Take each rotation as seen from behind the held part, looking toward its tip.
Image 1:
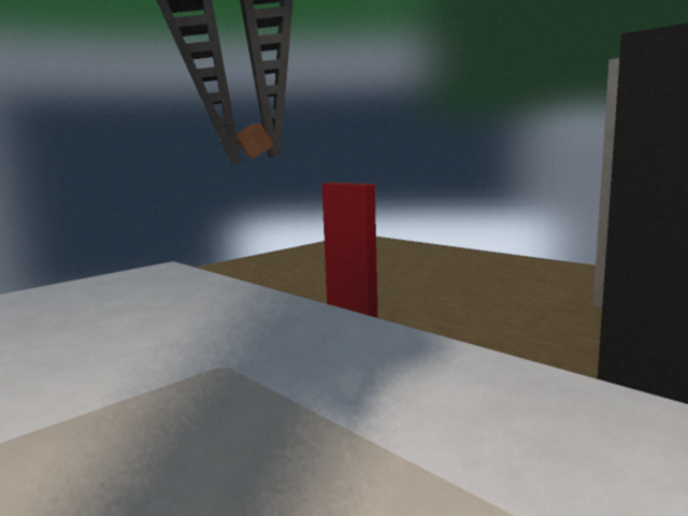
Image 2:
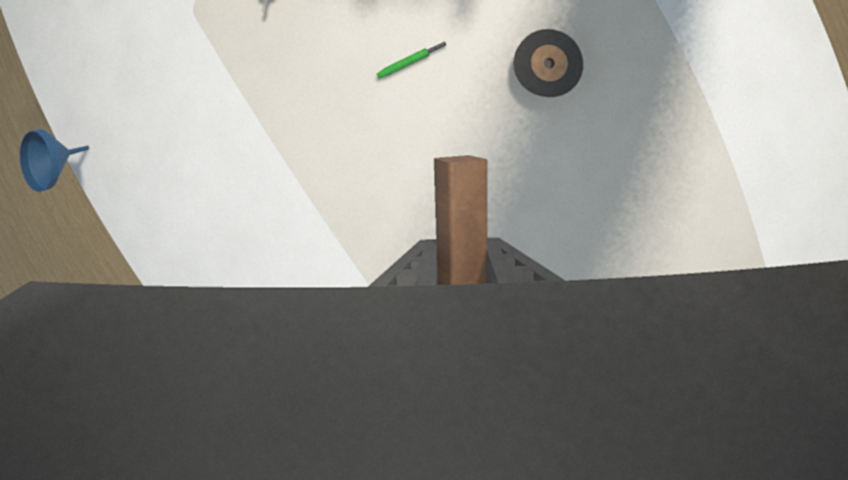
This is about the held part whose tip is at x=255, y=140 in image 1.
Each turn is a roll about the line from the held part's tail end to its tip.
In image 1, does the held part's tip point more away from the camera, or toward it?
Toward
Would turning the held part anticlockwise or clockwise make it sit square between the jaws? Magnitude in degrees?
23° anticlockwise
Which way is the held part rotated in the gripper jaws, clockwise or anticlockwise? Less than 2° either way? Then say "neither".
Clockwise
